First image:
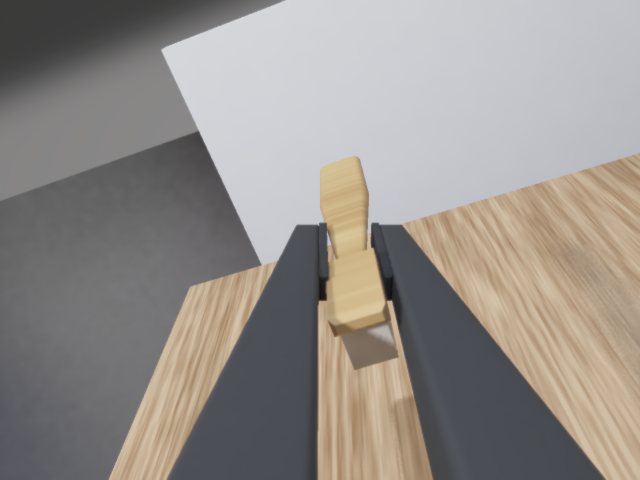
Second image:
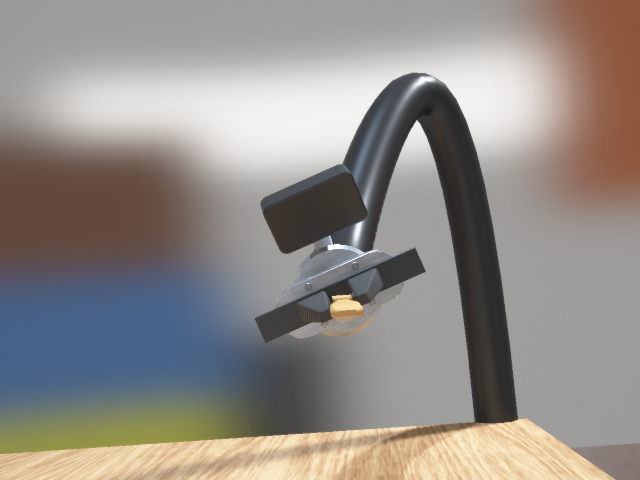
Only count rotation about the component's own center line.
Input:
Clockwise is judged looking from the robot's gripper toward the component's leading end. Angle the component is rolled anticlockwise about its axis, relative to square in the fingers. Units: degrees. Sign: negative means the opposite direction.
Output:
20

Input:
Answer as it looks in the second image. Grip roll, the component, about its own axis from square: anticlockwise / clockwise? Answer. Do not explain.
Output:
clockwise

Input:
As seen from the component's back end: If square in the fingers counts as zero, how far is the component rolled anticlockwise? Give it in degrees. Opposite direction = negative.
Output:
20

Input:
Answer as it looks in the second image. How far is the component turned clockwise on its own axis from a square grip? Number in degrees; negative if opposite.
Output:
20
